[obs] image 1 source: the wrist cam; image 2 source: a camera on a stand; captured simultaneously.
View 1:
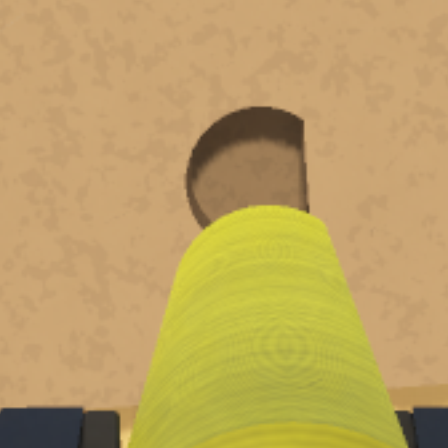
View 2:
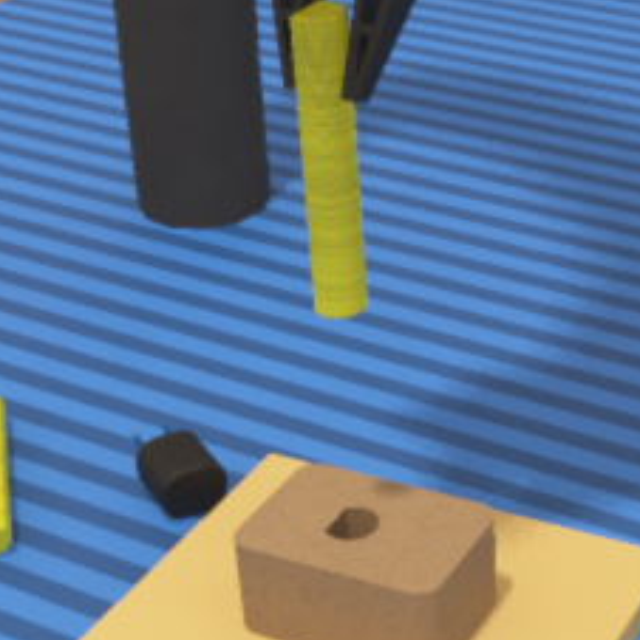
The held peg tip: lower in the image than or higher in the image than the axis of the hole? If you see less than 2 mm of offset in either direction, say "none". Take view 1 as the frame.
lower
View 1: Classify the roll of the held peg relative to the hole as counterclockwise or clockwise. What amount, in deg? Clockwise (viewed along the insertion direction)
clockwise, 4 degrees
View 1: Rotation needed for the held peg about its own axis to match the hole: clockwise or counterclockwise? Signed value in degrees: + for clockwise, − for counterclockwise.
-4
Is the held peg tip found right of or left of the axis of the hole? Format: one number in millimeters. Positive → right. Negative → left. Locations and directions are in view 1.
0.2
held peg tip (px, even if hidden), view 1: (268, 300)
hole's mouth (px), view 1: (260, 182)
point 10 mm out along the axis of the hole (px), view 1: (261, 188)
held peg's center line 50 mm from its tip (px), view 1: (276, 404)
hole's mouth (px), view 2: (351, 523)
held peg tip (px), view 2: (340, 307)
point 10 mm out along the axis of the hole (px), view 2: (349, 499)
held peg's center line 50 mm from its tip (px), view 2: (329, 165)
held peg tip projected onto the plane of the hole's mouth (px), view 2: (356, 517)
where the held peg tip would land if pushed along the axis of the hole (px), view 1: (262, 212)
